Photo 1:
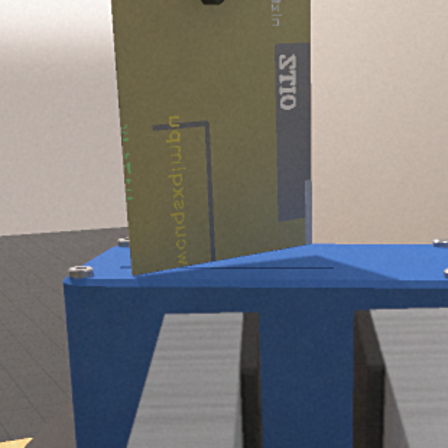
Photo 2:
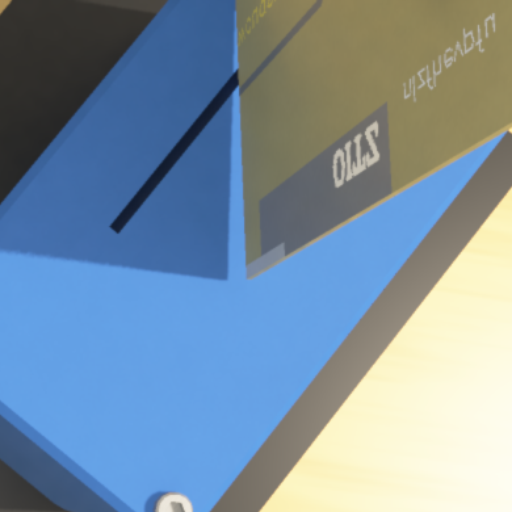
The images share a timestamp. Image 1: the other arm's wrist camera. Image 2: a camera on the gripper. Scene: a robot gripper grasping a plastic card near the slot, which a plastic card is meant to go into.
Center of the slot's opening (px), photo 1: [226, 267]
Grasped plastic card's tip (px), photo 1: [226, 259]
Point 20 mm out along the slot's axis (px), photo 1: [223, 188]
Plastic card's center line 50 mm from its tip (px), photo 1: [218, 56]
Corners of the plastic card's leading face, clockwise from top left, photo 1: [136, 274], [306, 244], [308, 245], [138, 275]
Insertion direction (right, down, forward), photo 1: [0.01, 0.96, 0.29]
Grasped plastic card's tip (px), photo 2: [242, 118]
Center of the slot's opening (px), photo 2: [215, 104]
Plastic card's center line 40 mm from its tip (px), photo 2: [341, 15]
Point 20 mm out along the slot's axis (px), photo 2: [264, 64]
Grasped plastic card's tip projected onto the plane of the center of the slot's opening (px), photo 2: [239, 121]
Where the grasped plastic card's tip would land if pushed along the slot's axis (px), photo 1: [227, 264]

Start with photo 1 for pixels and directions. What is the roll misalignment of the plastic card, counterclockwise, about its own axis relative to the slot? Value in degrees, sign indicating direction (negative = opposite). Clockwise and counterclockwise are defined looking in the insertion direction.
+39

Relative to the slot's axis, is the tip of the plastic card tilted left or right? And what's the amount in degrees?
Right, 1°

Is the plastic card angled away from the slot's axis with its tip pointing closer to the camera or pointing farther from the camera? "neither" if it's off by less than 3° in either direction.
Farther

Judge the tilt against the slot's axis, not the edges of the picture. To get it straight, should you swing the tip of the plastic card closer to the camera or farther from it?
closer

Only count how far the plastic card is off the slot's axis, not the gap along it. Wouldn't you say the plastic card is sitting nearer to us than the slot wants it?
No

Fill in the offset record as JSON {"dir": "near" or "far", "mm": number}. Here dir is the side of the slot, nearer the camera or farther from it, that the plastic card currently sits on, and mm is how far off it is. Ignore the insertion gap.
{"dir": "far", "mm": 4.8}
